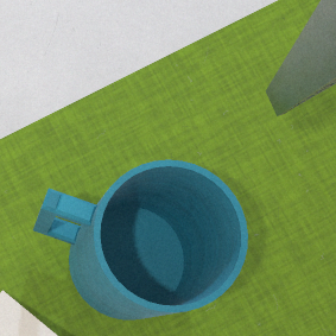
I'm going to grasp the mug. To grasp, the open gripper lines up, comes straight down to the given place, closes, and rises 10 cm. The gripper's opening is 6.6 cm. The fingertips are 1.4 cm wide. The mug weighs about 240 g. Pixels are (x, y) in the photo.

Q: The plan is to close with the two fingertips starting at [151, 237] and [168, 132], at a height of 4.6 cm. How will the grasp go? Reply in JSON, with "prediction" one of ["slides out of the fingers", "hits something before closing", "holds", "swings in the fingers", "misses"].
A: {"prediction": "holds"}
